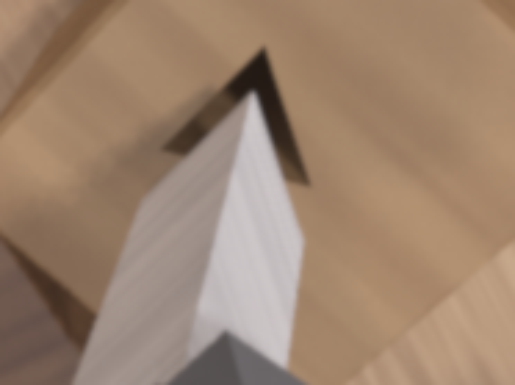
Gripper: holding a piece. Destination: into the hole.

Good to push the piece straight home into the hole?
Yes. It's lined up and straight, so guide it straight in.
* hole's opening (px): (244, 128)
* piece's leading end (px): (232, 179)
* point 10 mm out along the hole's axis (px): (236, 162)
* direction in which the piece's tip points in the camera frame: [0.14, -0.33, 0.93]
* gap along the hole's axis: 14.7 mm
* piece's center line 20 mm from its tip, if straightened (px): (211, 262)
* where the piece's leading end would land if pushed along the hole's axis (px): (244, 128)
